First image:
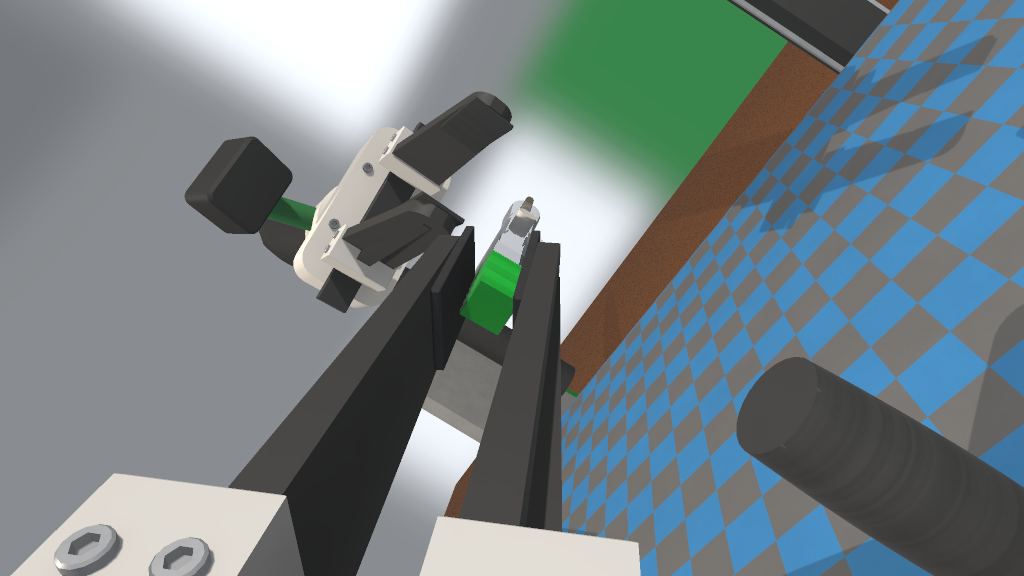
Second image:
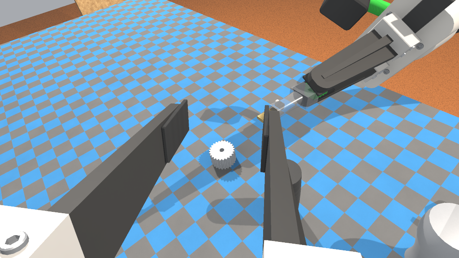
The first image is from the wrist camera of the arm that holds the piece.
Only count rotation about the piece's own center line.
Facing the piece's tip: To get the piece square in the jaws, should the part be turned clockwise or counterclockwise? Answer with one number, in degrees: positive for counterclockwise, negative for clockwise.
-29
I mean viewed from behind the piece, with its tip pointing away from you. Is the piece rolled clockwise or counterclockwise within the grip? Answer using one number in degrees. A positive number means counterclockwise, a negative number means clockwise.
-29
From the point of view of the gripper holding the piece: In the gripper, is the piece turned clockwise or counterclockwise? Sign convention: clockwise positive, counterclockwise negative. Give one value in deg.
+29
